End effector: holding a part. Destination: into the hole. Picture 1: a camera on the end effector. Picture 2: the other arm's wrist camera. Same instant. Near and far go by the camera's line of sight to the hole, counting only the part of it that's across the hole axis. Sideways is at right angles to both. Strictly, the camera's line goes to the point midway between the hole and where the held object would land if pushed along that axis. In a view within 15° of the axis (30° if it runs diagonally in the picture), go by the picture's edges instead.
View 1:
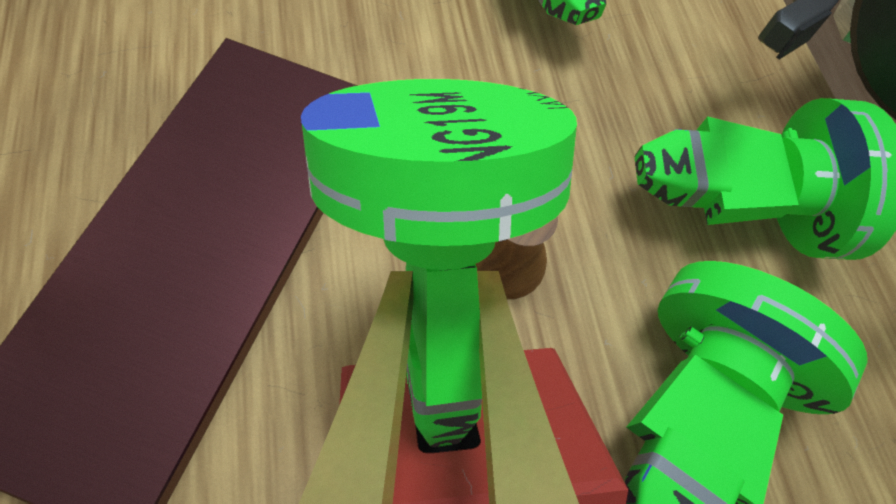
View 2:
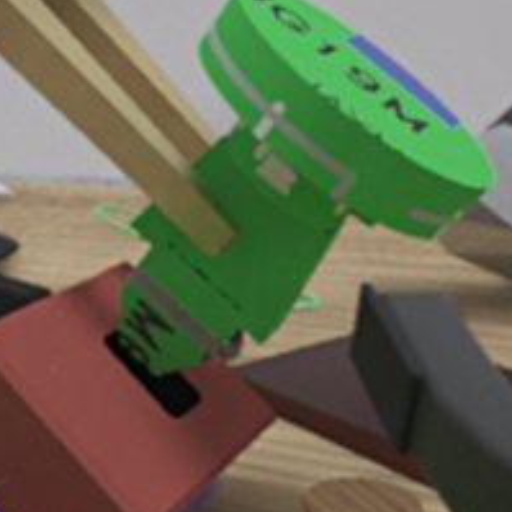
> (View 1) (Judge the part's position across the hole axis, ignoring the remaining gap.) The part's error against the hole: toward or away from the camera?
Toward

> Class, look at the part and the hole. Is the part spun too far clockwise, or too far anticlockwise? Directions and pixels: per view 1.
anticlockwise

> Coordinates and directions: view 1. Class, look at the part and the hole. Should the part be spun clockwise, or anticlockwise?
clockwise

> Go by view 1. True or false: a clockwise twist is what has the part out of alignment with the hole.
False

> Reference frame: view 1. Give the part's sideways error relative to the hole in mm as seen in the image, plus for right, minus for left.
-0.8 mm

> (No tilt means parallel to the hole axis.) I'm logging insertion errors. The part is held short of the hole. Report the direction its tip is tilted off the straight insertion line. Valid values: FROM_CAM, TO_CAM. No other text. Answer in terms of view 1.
FROM_CAM

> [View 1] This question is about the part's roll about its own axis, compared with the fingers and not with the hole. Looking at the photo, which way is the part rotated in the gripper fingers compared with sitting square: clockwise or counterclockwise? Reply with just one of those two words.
counterclockwise

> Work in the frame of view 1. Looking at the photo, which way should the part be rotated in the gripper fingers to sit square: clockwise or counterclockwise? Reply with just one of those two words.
clockwise
